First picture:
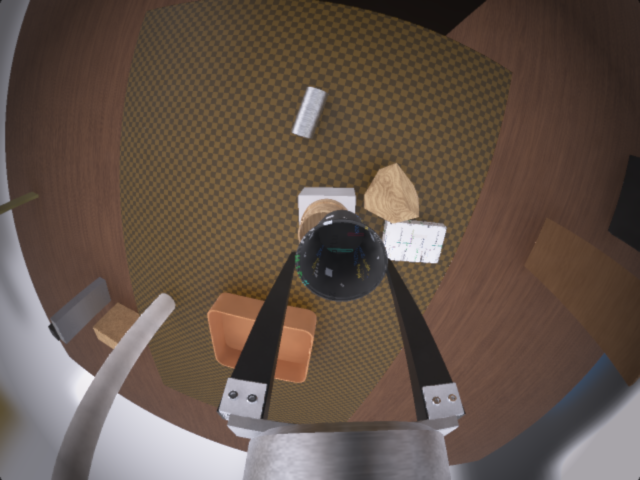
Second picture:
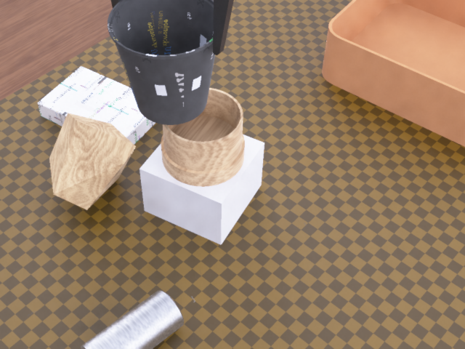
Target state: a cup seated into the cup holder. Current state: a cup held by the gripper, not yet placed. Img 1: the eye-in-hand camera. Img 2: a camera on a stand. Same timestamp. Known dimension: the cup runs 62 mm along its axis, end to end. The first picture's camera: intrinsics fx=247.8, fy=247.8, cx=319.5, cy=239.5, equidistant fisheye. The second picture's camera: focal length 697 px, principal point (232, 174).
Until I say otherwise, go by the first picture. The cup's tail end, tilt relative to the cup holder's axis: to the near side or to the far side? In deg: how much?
Near side, 1 deg
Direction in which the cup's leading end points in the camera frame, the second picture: [0.00, 0.66, 0.75]
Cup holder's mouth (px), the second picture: (202, 114)

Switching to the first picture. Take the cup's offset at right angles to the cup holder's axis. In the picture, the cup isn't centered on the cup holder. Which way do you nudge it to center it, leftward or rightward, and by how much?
Leftward, 16.3 mm

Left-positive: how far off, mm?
-16.3 mm
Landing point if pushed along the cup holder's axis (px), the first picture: (341, 228)

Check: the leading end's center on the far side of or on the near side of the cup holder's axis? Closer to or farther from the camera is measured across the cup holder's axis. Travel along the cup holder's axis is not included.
Near side
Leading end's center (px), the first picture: (341, 232)
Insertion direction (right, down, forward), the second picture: [-0.02, 0.67, 0.75]
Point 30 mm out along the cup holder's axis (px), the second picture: (202, 78)
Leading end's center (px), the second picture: (172, 100)
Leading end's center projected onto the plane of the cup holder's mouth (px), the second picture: (172, 113)
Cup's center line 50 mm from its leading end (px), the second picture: (166, 36)
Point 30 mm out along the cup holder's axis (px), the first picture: (321, 249)
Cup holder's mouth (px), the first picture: (324, 235)
